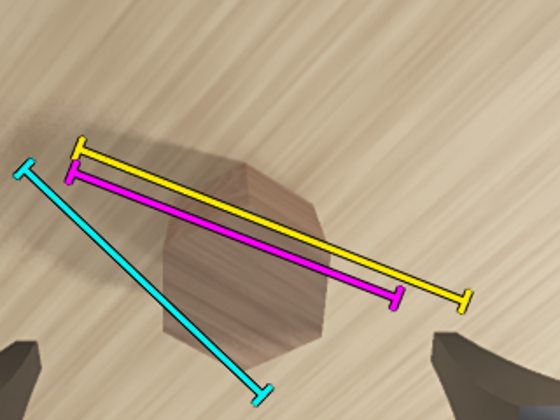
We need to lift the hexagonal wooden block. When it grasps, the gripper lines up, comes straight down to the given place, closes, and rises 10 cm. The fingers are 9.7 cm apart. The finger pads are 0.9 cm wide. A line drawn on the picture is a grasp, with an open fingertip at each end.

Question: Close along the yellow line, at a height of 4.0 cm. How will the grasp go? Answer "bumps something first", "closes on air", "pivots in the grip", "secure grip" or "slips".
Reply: closes on air
